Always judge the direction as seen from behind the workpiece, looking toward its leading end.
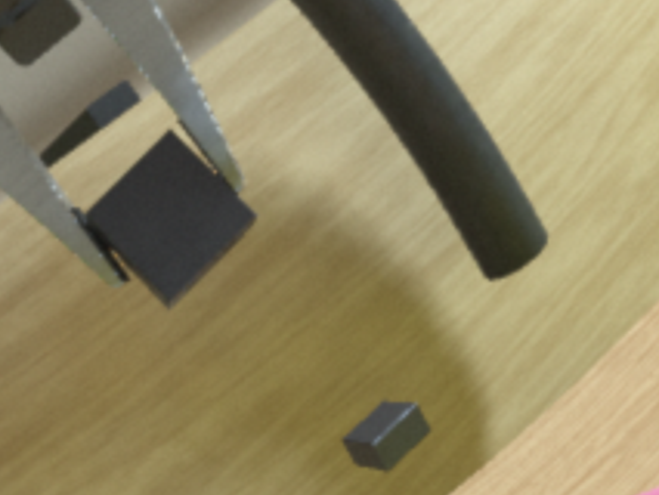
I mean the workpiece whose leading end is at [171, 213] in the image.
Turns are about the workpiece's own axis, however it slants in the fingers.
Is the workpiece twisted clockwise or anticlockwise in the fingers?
Clockwise
